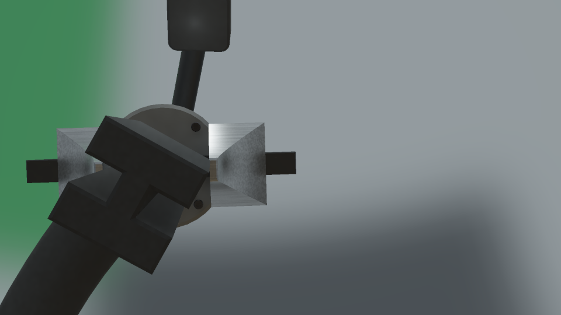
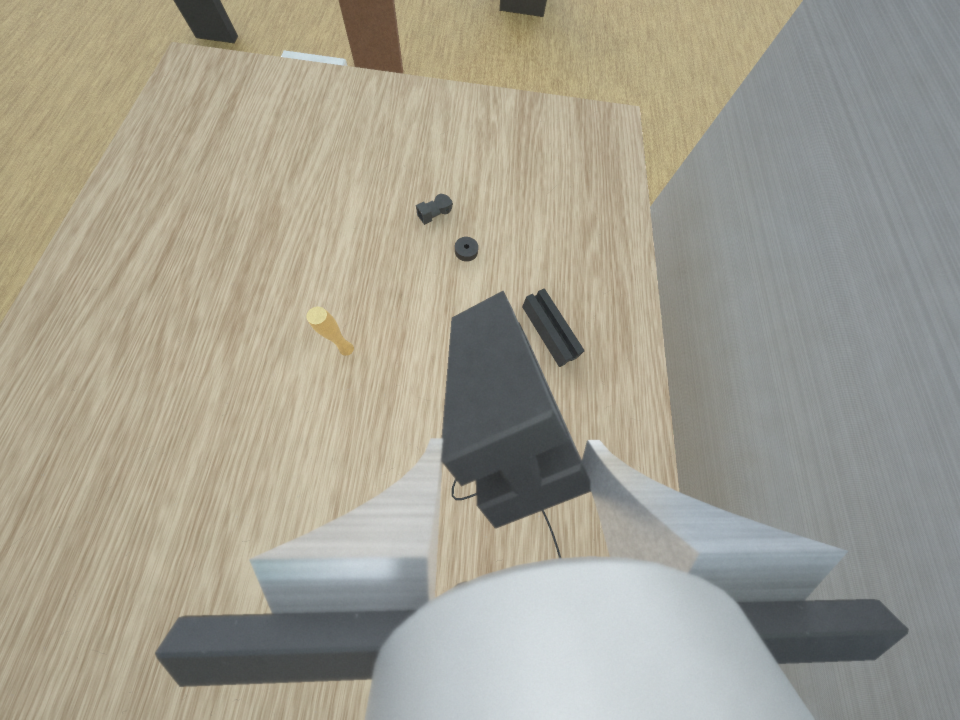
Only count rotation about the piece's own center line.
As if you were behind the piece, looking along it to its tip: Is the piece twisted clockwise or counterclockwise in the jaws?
counterclockwise
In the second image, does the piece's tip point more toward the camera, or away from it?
away
